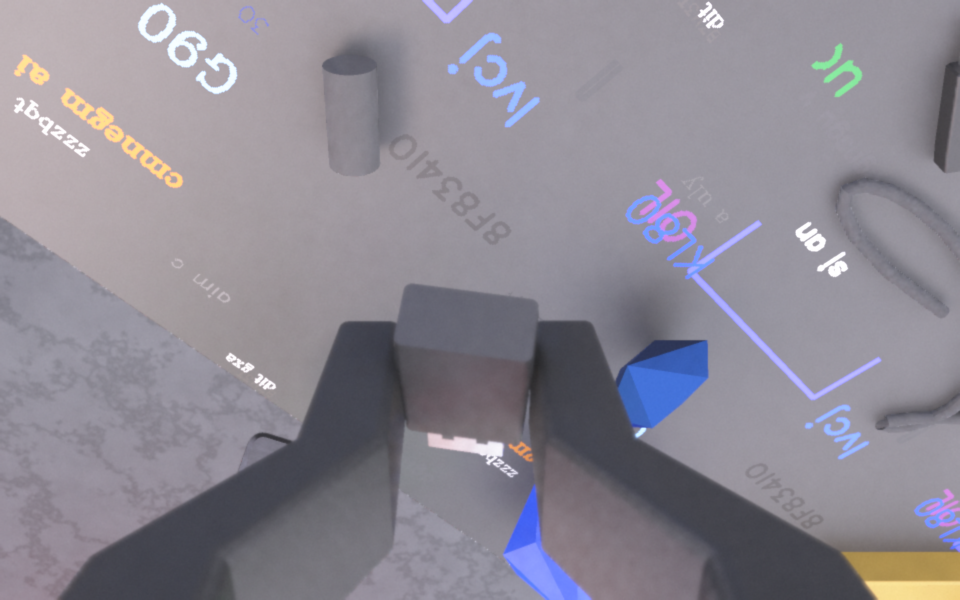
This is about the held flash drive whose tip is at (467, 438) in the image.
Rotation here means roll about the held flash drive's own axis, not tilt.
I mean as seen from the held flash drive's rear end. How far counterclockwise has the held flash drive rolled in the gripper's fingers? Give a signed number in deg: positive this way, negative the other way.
-8.6
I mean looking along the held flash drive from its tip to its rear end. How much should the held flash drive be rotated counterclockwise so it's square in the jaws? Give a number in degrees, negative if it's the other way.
-8.6
